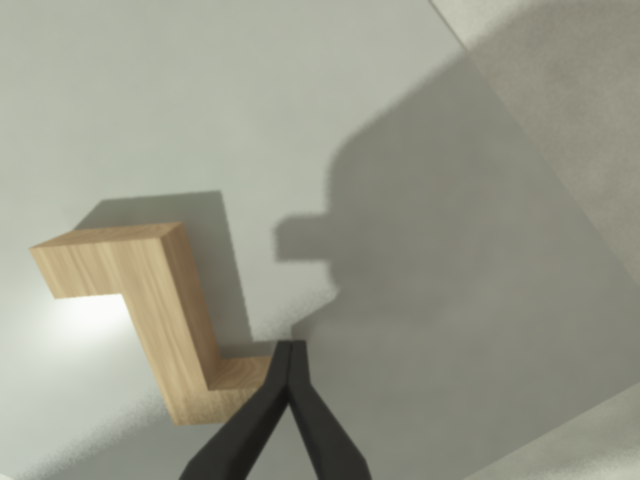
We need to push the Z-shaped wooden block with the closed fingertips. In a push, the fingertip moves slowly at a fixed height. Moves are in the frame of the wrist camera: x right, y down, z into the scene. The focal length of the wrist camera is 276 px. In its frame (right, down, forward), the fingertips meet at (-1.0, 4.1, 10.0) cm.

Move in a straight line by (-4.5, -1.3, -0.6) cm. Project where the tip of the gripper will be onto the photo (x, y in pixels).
(158, 319)

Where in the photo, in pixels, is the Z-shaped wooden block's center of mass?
(178, 331)

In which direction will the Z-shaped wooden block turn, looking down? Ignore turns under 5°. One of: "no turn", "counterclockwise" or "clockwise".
no turn
